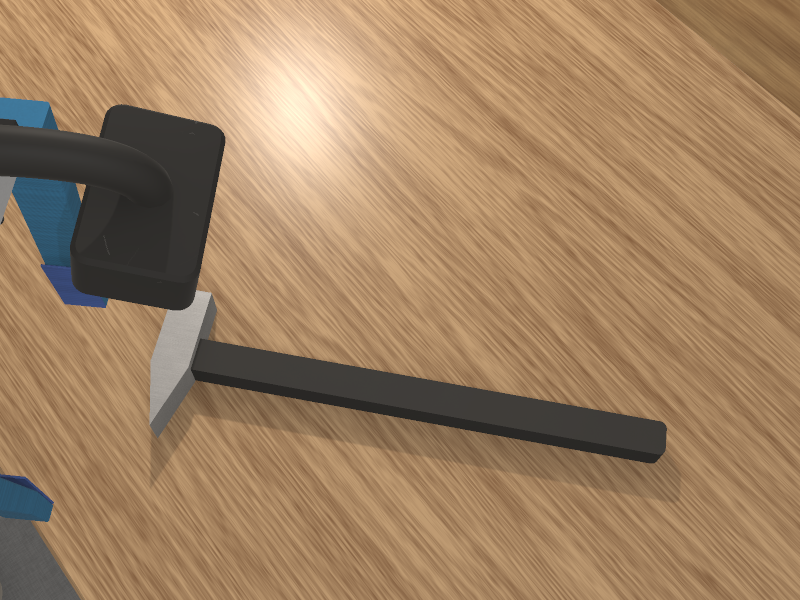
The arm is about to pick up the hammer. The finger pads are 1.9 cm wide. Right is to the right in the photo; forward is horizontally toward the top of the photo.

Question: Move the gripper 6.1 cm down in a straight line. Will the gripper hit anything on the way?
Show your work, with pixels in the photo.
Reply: Path of the gripper's tip: (59, 398) to (96, 443)
Height above the table: 8.9 cm to 2.8 cm
Nothing is in the way.
Answer: No
